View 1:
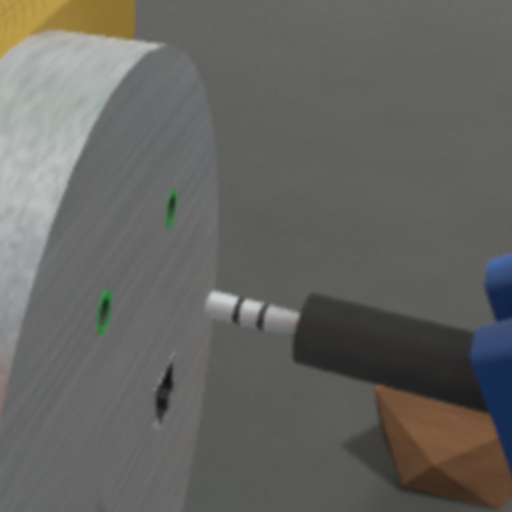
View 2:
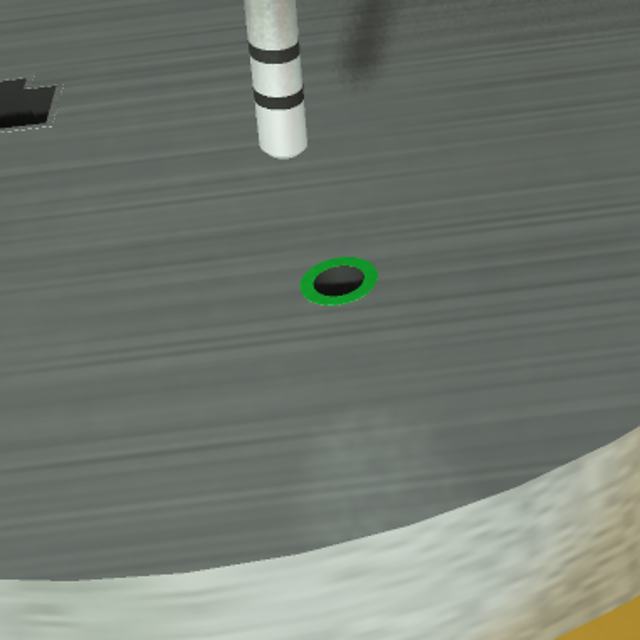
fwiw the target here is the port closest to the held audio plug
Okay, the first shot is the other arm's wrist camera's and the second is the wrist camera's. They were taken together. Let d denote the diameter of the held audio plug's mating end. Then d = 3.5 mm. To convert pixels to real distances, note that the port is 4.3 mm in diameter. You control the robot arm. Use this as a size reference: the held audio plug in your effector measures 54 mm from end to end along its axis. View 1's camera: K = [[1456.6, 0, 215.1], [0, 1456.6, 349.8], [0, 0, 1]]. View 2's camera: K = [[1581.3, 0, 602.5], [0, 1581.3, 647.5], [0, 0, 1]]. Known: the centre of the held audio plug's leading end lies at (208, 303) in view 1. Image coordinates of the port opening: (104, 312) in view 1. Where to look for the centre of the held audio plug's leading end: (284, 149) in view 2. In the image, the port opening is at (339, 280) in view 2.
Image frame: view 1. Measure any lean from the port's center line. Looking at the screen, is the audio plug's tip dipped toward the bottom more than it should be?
No
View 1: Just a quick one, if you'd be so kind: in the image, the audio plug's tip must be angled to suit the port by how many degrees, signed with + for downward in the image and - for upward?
+5°
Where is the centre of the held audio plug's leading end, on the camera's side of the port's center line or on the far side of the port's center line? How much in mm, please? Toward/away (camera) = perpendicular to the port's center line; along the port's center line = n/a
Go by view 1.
1.1 mm to the camera's side
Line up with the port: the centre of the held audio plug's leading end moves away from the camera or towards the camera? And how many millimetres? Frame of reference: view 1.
1.1 mm away
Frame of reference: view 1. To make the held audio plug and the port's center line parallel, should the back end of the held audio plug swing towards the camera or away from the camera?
away
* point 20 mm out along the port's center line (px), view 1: (244, 335)
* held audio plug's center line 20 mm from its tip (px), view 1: (347, 338)
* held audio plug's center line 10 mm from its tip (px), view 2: (271, 20)
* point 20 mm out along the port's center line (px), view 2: (281, 55)
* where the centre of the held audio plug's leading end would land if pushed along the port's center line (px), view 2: (326, 309)
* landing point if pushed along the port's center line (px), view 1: (106, 286)
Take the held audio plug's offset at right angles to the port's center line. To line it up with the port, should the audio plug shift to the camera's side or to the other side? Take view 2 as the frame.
the other side
